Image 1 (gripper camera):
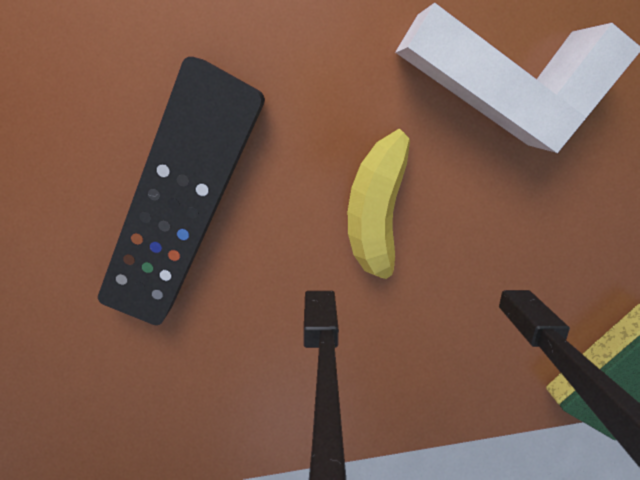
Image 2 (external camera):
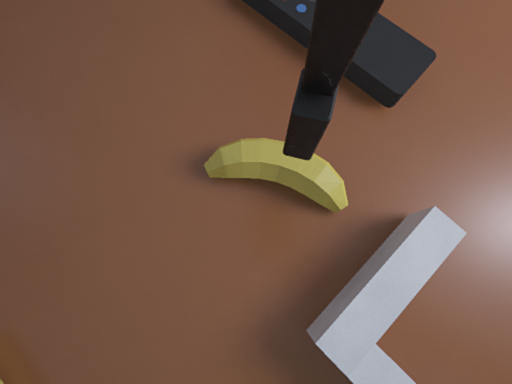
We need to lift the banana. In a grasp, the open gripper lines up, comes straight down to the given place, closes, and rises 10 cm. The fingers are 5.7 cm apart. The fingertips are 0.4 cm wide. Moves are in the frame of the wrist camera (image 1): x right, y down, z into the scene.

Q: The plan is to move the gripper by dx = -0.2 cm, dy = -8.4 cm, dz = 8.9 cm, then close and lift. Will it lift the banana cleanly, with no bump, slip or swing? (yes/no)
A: no
